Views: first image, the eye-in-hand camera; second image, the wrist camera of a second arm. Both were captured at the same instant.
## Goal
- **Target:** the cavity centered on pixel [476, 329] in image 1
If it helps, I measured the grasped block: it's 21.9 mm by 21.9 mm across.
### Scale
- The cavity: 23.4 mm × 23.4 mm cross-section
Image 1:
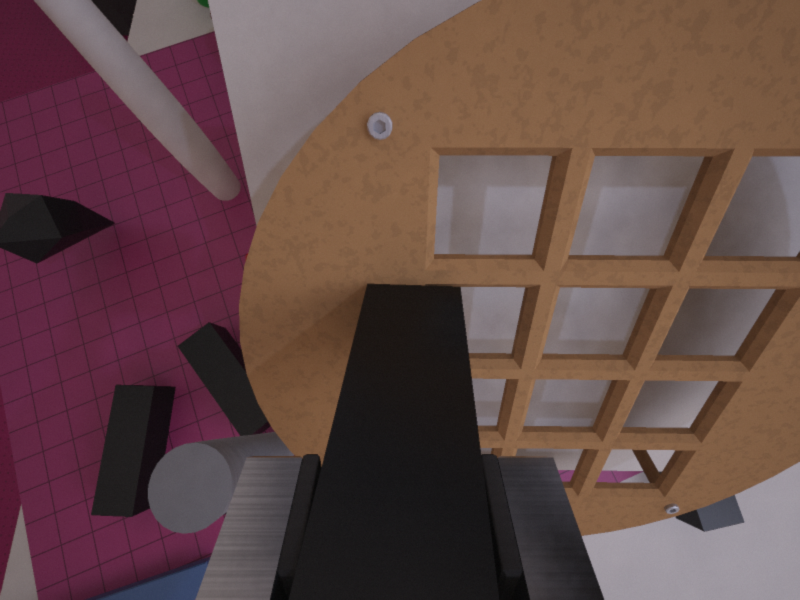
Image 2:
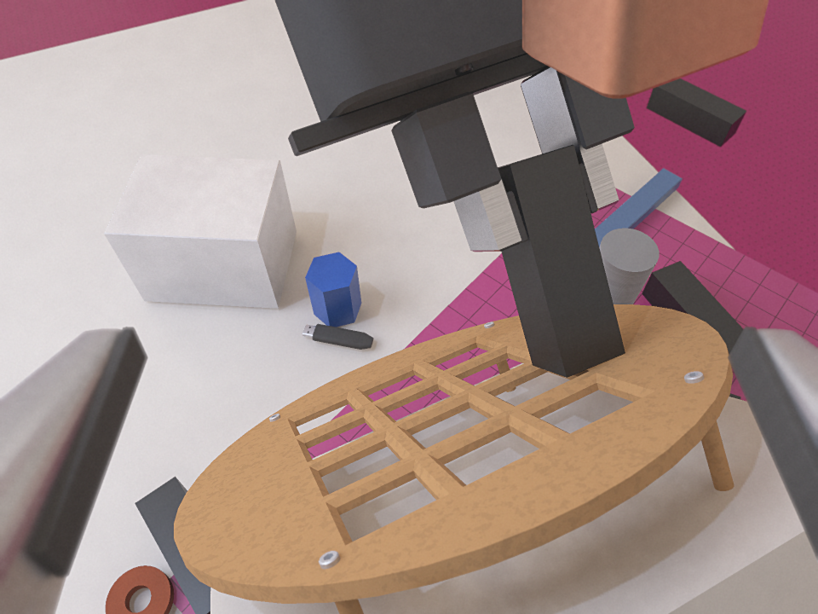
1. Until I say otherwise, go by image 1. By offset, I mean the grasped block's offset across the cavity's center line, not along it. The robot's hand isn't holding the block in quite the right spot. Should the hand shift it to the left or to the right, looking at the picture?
It should shift it to the right.
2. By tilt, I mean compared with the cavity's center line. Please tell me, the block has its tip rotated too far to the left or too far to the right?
Too far to the right.
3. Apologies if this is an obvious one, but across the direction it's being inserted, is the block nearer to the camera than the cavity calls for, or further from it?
nearer
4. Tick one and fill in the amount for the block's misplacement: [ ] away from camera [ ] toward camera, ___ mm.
Toward camera, 6 mm
